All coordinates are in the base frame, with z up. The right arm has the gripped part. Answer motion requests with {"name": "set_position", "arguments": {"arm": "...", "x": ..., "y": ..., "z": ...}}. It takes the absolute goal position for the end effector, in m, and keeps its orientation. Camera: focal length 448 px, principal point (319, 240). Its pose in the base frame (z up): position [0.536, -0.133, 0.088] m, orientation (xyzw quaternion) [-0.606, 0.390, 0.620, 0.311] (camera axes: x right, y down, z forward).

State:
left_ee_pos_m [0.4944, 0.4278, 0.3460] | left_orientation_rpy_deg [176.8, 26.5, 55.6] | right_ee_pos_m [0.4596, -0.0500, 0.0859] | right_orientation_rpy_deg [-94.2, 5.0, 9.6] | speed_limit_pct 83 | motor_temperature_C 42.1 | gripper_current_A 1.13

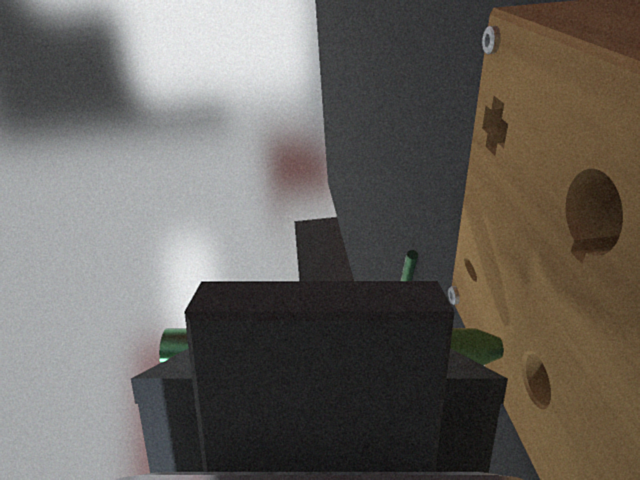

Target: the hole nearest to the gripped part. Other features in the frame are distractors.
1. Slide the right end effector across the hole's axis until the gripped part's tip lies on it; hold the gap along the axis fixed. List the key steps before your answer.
Now at [0.4596, -0.0500, 0.0859]
Move by [-0.0002, -0.0101, 0.0000]
x: 0.4596 - 0.0002 = 0.4594
y: -0.0500 - 0.0101 = -0.0601
z: 0.0859 + 0.0000 = 0.0859
Answer: {"name": "set_position", "arguments": {"arm": "right", "x": 0.4594, "y": -0.0601, "z": 0.0859}}

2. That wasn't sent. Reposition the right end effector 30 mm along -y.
{"name": "set_position", "arguments": {"arm": "right", "x": 0.4596, "y": -0.0800, "z": 0.0859}}
